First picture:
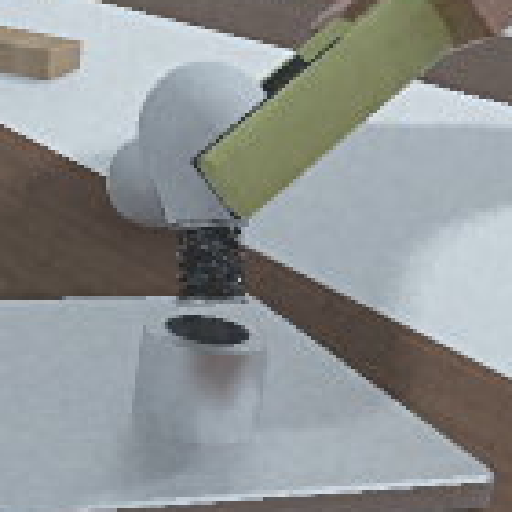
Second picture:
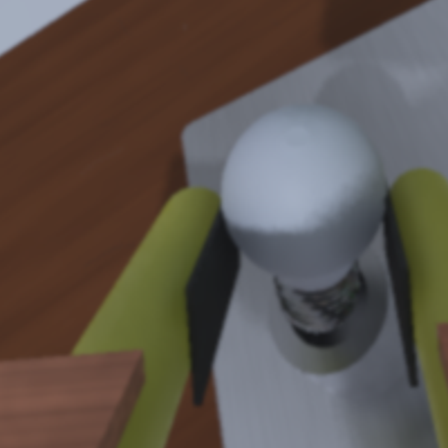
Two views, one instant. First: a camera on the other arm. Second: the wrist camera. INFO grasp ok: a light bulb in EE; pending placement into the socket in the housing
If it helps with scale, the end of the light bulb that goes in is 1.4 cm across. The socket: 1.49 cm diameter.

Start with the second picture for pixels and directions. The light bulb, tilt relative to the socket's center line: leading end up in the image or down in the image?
down
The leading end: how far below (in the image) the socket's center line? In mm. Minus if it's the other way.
0.2
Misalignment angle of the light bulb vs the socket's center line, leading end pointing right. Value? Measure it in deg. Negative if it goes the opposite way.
-17.7
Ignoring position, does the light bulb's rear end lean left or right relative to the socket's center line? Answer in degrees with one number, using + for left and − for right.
-17.7
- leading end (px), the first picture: (212, 303)
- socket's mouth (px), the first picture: (207, 329)
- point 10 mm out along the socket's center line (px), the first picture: (215, 274)
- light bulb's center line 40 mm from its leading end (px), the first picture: (203, 66)
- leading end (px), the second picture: (318, 290)
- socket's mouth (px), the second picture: (327, 299)
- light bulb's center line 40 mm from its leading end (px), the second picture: (297, 140)
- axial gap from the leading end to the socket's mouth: 4.7 mm
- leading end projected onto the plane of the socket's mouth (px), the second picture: (329, 300)
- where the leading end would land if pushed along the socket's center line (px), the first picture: (208, 329)
